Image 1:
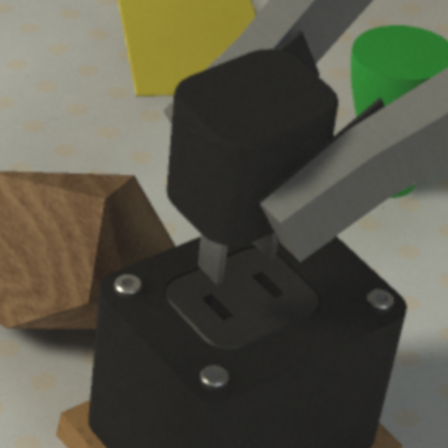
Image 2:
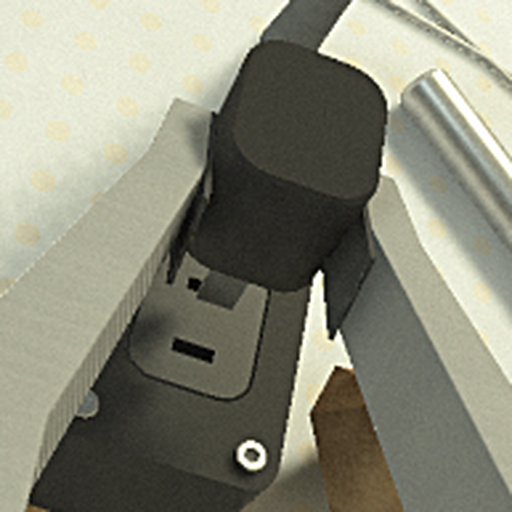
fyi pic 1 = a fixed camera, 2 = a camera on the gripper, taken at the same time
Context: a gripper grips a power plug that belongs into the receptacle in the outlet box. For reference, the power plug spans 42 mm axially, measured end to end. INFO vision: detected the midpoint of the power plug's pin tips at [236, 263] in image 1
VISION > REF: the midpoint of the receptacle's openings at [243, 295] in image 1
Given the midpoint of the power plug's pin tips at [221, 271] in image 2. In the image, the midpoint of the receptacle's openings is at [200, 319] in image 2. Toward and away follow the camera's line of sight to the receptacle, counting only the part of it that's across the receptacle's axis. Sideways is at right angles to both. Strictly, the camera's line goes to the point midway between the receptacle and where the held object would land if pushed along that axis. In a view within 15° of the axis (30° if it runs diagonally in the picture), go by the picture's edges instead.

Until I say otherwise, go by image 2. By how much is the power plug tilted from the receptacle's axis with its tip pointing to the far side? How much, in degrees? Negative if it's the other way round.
-2
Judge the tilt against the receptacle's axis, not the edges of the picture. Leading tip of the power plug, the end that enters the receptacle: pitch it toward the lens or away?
Away
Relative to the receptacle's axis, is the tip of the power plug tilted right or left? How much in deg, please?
Right, 1°
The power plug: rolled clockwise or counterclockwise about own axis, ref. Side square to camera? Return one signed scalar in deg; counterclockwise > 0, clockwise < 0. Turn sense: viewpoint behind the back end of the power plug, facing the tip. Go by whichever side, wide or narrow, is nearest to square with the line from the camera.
+14
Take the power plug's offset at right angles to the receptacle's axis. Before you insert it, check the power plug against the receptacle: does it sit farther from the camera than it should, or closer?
Farther
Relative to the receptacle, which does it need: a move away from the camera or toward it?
toward
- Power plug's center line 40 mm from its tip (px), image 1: [255, 104]
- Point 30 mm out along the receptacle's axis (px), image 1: [261, 181]
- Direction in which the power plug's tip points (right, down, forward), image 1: [-0.06, 0.73, 0.68]
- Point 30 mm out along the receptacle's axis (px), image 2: [257, 233]
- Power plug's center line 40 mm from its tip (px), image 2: [307, 125]
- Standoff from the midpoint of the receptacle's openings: 11 mm
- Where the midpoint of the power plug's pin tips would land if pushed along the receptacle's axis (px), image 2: [201, 300]
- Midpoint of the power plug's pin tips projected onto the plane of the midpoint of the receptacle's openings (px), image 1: [230, 303]
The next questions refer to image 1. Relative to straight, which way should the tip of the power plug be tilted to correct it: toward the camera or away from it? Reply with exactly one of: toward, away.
toward
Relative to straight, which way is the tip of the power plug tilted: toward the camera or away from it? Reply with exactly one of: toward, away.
away
